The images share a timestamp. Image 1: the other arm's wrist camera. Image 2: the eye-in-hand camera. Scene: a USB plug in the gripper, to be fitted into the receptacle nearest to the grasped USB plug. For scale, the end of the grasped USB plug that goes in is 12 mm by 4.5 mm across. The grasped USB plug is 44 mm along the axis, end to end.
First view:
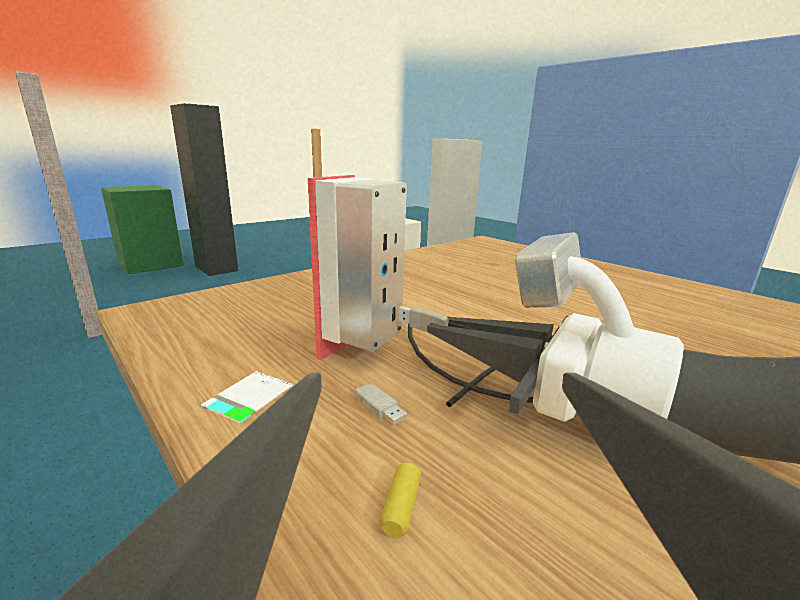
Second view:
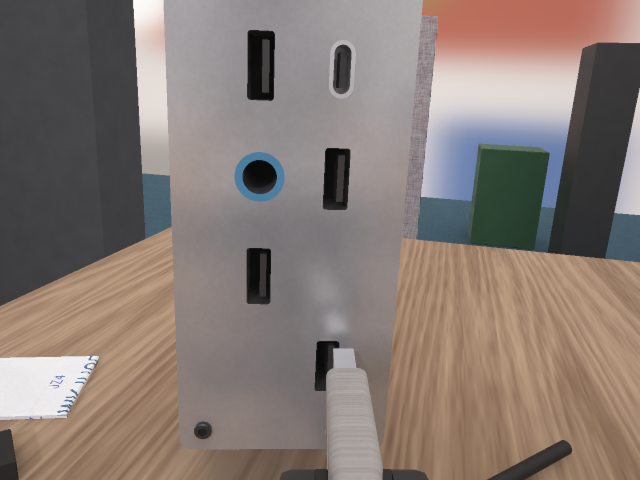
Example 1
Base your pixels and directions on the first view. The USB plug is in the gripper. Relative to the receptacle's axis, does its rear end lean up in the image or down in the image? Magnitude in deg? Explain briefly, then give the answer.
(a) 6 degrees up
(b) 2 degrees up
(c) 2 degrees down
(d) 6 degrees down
Tip at (399, 313)
30 mm back along its center line: (430, 322)
If it were straight, that would be at (431, 321)
The difference has a component of 1.0 px down in the image
At about 1.25 px/mm, that's 1.0 / 1.25 = 0.8 mm
Its rear end leans asin(0.8 / 30) = 2° that way, so its tip points up in the image
Answer: c
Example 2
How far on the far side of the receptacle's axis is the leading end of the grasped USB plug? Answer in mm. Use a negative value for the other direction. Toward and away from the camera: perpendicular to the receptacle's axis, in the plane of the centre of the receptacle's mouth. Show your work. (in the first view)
The first view: tip at (399, 313), receptacle at (393, 314)
The second view: tip at (342, 372), receptacle at (326, 366)
Let g be the gap along the axis, d the offset away from the first view's camera, and s the offset downward in the first view
s ≈ -2.0 mm
In the first view it looks 4.6 mm out along the axis: 0.88 g + 0.47 d = 4.6
In the second view it looks 3.3 mm across the axis (right is positive): 0.8 d - 0.6 s = 3.3
Solving: g = 3.8 mm, d = 2.6 mm
Answer: 2.6
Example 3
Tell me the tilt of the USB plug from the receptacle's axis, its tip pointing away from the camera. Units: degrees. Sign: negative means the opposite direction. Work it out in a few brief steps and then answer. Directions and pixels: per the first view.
If it were straight, the USB plug would be seen about 63° from end-on
It's seen about 60° from end-on
Its rear end leans 63 - 60 = 3° closer to the camera, so its tip points farther from the camera
Answer: 3
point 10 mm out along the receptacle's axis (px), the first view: (404, 316)
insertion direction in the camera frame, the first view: [-0.86, -0.20, 0.46]
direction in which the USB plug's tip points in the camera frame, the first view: [-0.83, -0.22, 0.51]
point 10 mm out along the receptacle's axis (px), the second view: (330, 390)
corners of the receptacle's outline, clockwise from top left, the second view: (316, 340), (339, 341), (336, 391), (314, 391)
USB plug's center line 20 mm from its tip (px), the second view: (348, 429)
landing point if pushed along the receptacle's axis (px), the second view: (341, 364)
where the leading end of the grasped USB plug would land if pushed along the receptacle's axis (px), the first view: (395, 312)
